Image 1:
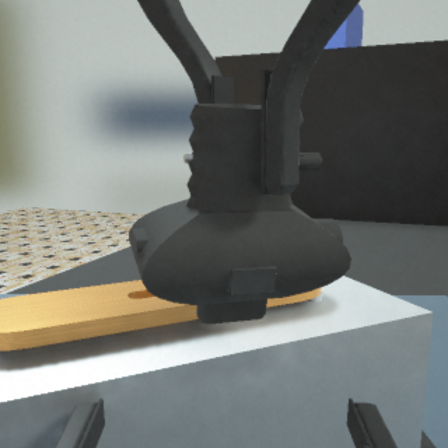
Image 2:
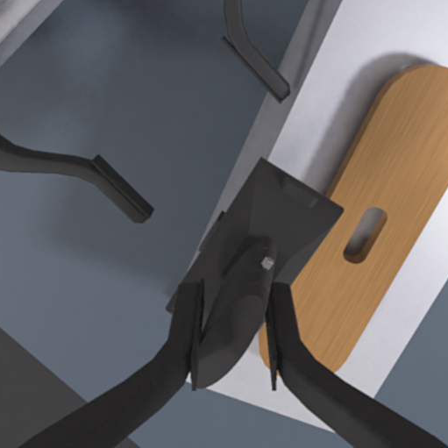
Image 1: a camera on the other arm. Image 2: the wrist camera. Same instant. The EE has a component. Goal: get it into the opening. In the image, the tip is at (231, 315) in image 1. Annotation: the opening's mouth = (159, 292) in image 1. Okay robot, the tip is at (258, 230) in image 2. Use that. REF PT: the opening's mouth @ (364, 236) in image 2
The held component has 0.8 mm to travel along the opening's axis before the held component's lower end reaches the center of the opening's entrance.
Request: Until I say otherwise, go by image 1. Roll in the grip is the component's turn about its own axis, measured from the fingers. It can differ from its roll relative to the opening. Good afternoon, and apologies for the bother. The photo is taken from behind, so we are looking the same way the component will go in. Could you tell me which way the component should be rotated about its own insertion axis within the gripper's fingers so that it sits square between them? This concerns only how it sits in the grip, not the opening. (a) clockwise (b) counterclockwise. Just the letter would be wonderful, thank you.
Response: b
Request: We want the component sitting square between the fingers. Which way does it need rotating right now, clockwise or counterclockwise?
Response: It needs rotating counterclockwise, by 30°.
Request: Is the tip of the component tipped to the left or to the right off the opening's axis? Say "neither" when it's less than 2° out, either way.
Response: left
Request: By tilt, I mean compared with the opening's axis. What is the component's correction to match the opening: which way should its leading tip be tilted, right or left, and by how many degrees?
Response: Right, 4 degrees
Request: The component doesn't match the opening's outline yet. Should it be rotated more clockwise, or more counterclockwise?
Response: It should be rotated more counterclockwise.
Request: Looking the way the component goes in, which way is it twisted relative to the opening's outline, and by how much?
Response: Clockwise, 7°
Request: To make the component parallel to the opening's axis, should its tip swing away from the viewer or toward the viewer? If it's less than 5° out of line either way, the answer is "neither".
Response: toward
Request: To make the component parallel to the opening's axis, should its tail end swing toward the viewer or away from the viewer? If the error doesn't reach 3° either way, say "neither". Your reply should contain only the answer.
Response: away
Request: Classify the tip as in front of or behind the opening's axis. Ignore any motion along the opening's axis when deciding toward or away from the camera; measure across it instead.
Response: in front
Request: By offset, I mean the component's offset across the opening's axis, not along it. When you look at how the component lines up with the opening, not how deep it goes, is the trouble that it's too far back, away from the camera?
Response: No
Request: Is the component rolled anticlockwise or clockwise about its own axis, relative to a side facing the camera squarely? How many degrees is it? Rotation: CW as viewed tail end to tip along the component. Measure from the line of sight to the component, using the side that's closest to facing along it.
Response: anticlockwise, 20°
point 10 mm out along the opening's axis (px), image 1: (158, 257)
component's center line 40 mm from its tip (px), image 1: (245, 148)
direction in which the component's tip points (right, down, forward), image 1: [-0.07, 0.92, 0.38]
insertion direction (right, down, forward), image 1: [0.01, 0.97, 0.23]
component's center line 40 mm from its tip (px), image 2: (233, 316)
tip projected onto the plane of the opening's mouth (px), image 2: (258, 229)
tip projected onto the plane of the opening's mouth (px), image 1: (231, 319)
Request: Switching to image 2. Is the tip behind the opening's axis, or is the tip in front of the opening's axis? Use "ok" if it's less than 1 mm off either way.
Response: in front
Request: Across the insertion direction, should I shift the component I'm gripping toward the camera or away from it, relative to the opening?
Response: I should shift it away from the camera.
